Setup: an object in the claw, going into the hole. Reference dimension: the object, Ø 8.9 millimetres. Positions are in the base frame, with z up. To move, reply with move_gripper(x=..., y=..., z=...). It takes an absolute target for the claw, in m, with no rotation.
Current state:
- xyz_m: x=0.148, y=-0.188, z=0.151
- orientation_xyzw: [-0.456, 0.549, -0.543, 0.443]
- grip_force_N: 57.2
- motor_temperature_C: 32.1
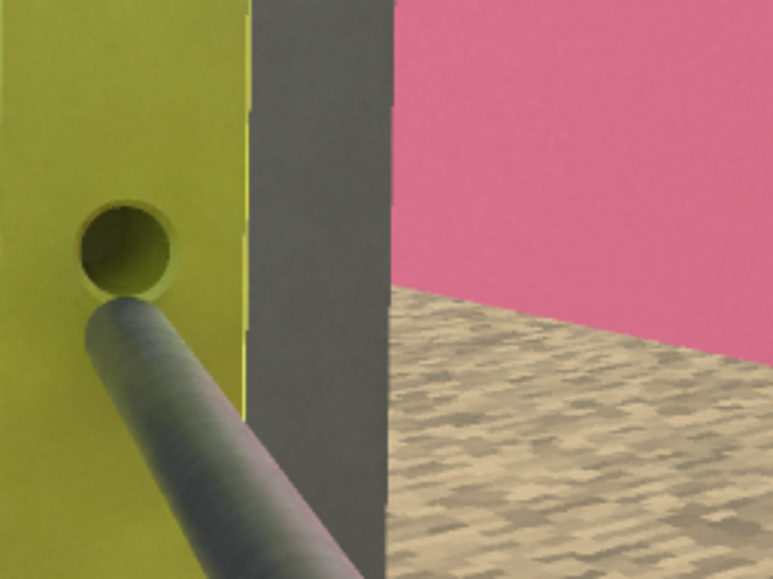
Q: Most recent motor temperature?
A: 32.1 C
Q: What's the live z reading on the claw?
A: 0.151
